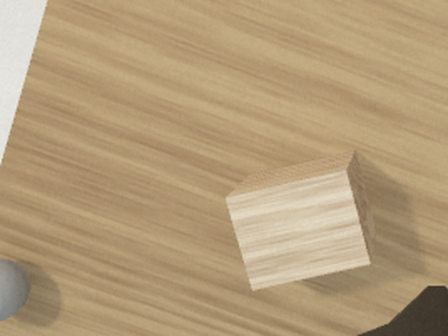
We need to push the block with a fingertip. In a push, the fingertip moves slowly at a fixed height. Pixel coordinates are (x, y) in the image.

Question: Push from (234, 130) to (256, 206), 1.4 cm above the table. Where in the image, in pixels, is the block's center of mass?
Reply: (306, 216)

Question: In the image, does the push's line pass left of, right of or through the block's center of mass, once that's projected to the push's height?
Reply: Left of it

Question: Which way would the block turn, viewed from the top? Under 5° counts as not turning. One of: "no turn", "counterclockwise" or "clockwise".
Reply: counterclockwise
